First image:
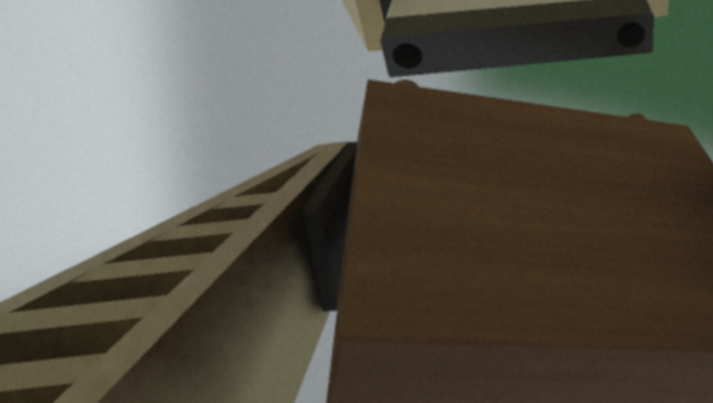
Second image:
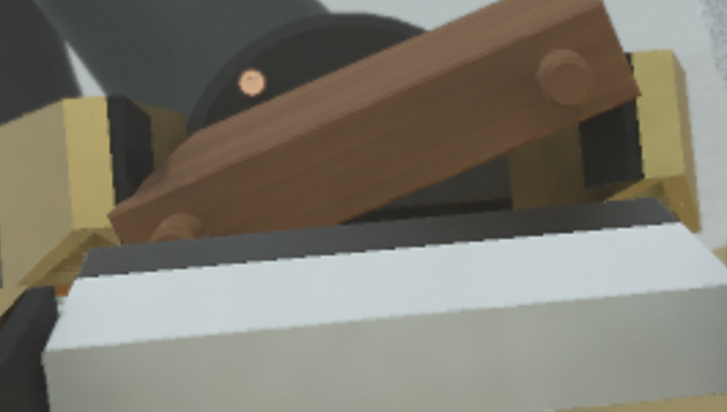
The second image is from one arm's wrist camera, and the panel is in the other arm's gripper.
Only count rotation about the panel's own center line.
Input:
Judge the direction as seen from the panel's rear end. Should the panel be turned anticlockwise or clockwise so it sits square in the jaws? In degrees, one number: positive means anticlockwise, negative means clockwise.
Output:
20
